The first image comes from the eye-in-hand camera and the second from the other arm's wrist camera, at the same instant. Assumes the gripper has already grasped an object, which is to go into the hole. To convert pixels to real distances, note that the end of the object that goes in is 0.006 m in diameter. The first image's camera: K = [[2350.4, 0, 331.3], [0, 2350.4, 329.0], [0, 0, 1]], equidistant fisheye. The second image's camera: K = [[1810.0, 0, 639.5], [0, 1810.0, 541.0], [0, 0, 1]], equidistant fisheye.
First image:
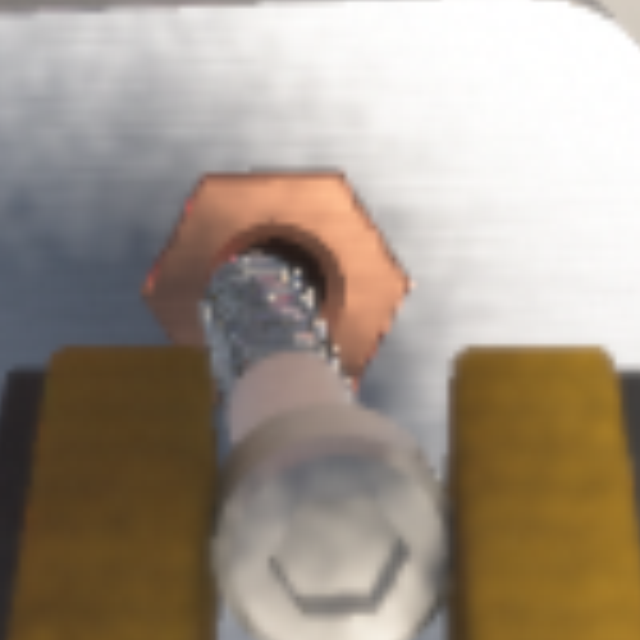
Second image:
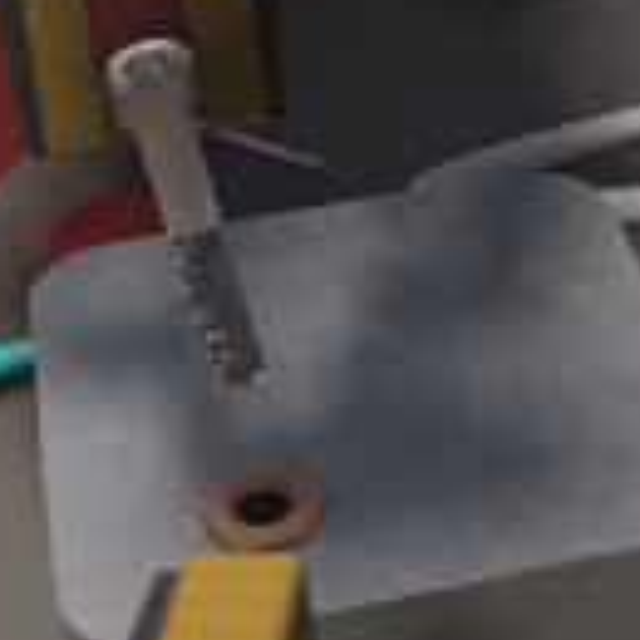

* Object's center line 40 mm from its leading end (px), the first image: x=334, y=544
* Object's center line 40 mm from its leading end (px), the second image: x=148, y=75
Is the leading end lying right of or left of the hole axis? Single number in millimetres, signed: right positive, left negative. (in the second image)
0.0
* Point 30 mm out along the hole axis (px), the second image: x=232, y=310
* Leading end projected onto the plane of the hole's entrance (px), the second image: x=266, y=525
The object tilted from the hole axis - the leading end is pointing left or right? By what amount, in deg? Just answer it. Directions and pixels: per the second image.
Right, 7°
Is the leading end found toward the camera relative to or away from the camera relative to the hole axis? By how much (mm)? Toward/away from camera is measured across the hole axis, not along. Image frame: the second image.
Toward, 4.6 mm
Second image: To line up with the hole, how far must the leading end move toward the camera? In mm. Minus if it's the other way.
-4.6
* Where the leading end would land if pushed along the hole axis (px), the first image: x=275, y=222
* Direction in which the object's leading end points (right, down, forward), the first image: [-0.11, -0.24, 0.97]
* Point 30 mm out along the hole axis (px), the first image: x=250, y=413
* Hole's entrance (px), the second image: x=261, y=500
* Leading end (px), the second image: x=241, y=372
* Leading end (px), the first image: x=255, y=305
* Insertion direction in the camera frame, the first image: [0.02, -0.23, 0.97]
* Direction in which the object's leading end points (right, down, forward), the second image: [0.09, 0.68, 0.73]
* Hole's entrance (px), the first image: x=275, y=291
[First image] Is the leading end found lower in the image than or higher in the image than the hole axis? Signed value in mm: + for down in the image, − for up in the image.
-4.6
